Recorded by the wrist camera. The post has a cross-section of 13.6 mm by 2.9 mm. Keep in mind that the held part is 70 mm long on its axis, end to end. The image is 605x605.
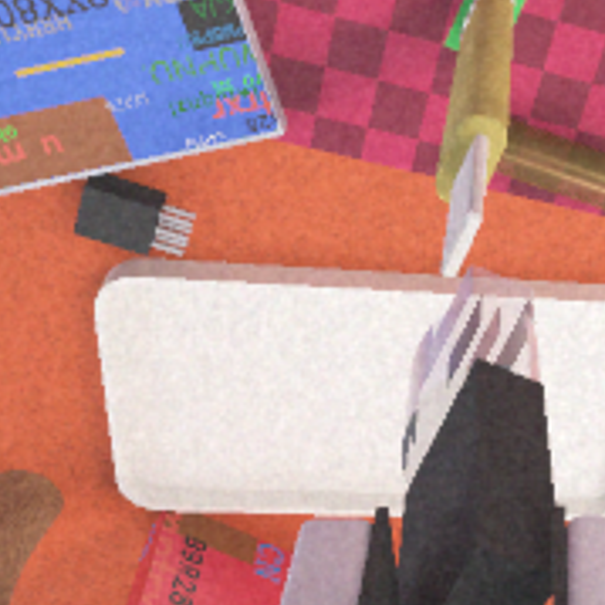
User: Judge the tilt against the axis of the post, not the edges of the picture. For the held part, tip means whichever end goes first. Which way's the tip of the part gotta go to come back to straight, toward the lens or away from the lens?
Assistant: Toward
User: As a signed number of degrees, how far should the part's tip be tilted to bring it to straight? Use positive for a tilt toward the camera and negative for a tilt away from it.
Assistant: +4.7°
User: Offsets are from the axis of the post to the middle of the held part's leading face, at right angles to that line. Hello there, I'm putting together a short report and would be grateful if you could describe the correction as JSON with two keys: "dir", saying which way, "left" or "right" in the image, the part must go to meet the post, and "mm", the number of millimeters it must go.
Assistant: {"dir": "left", "mm": 3.5}
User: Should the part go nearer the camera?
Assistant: Yes
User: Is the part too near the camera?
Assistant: No
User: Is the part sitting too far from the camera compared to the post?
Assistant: Yes
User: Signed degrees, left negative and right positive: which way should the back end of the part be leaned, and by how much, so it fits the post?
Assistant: -1.9°
